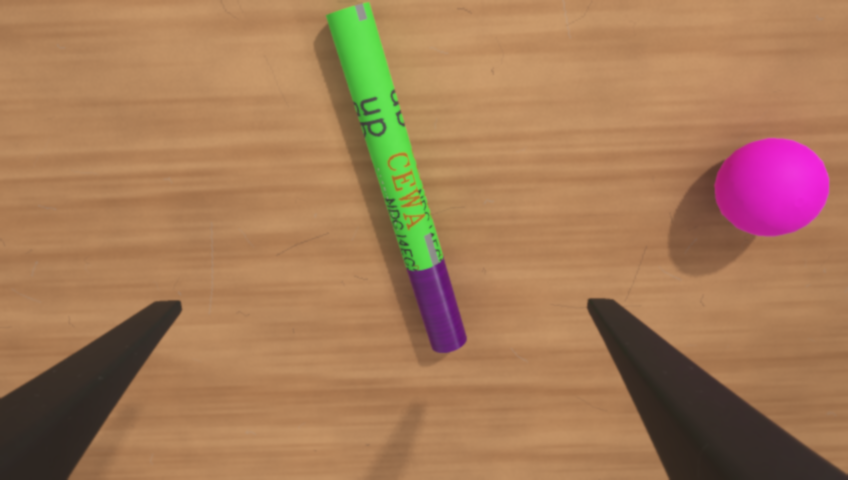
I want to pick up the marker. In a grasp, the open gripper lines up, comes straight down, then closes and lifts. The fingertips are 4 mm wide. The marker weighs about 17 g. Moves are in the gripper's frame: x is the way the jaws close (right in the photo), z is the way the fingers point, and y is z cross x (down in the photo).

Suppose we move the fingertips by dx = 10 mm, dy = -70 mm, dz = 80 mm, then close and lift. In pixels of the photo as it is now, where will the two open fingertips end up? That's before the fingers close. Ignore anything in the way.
[265, 21] and [574, 20]

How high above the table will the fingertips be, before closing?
8 mm

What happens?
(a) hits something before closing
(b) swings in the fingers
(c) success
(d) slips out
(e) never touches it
c
